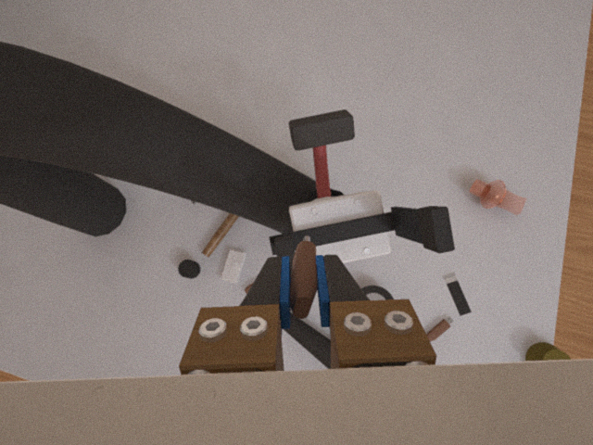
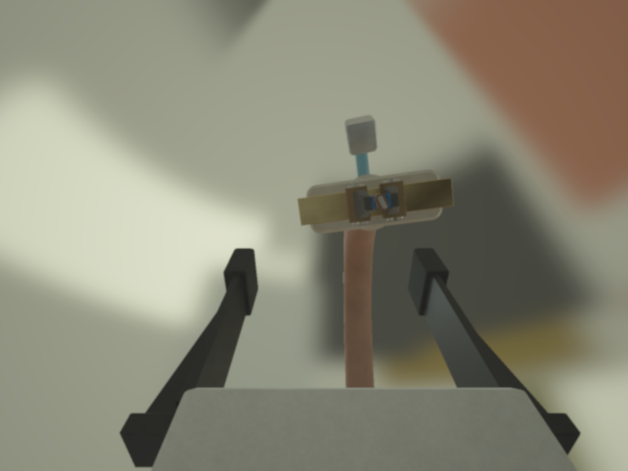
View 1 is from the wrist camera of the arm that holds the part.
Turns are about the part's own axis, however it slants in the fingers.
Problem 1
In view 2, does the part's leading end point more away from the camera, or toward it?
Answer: Toward
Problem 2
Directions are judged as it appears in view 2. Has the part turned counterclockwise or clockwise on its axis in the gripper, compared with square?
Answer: Counterclockwise
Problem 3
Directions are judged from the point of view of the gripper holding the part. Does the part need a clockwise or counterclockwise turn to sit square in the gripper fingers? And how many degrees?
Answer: 18° counterclockwise
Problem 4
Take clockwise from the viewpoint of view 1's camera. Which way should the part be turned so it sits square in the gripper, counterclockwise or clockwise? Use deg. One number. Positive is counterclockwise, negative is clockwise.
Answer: 18
